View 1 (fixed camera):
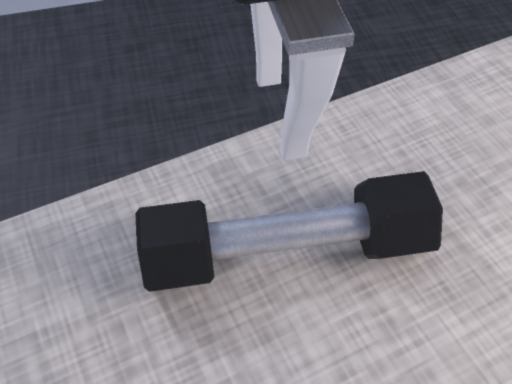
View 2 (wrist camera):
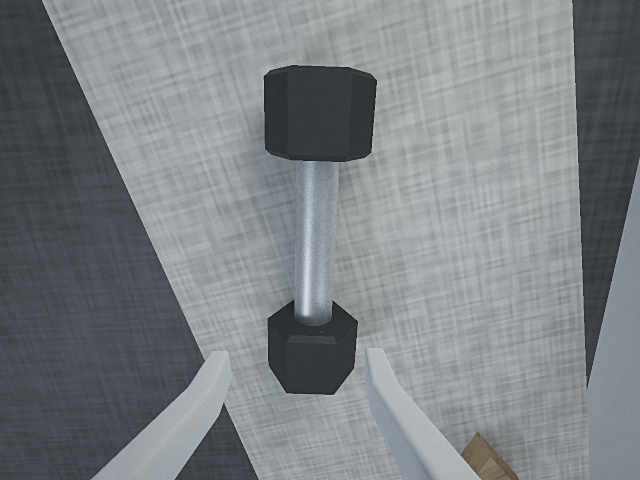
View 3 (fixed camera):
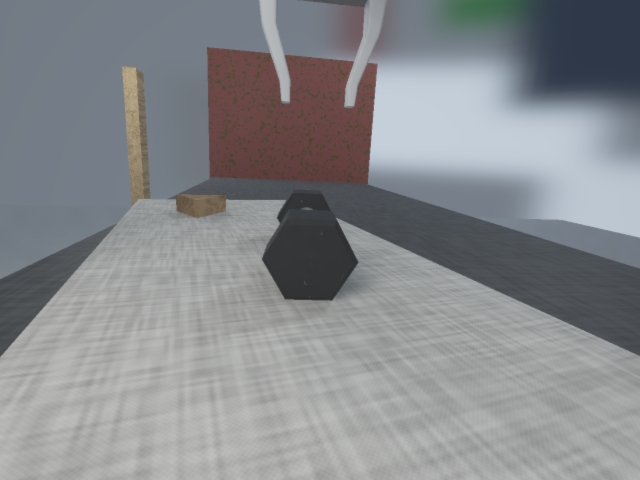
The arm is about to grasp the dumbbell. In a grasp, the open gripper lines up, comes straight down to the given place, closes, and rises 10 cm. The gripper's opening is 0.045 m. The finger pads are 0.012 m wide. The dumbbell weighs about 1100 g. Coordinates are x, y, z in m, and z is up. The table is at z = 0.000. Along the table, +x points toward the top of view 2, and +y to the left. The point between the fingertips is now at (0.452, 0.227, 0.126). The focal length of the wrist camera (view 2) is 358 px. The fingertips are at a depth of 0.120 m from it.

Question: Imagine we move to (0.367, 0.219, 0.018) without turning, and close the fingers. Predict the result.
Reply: A finger hits the dumbbell on the way in.

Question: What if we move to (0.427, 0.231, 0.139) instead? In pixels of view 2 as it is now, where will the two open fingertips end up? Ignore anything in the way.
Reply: (213, 455) and (352, 453)

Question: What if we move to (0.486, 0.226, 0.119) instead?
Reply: (230, 262) and (369, 259)

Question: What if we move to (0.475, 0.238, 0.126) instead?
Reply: (190, 306) and (333, 303)

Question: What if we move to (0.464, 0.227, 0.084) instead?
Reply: (251, 278) and (354, 276)
